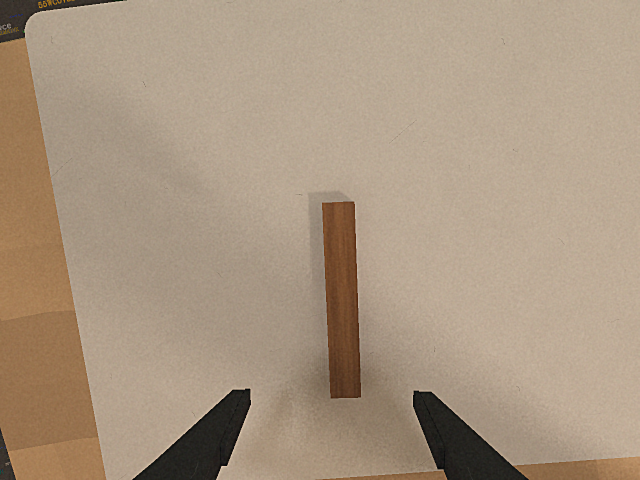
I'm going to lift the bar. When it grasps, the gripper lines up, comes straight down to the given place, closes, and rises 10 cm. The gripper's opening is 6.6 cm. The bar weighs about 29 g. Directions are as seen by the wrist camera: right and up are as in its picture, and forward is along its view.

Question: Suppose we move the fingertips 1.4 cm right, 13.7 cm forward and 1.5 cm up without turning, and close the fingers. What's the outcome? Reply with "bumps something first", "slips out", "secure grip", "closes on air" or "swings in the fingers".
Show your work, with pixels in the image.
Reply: Open fingertips: (301, 302) and (386, 303)
Their height above the table: 0.4 cm
Way in: clear.
The fingers overlap it by 0.9 cm from their tips.
Width at the pads: 2.3 cm
Once gripped, the pads press on it head-on.
Weight: about 29 g
Center of mass: (341, 300), 0.3 cm horizontally from the middle of where it's gripped
The pads can hold that.
Answer: secure grip

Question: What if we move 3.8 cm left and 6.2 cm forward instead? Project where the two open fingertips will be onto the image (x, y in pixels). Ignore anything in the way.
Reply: (206, 350) and (320, 351)

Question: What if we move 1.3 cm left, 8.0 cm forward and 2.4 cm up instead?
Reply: (253, 303) and (358, 304)

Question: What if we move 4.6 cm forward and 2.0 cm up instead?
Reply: (267, 323) and (390, 323)

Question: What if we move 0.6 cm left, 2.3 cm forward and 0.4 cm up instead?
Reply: (247, 366) and (387, 368)

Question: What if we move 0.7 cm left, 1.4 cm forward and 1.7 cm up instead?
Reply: (241, 344) and (388, 345)

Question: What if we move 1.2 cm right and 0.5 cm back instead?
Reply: (279, 400) and (447, 402)

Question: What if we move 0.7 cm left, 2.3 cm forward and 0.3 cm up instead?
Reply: (245, 368) and (385, 369)
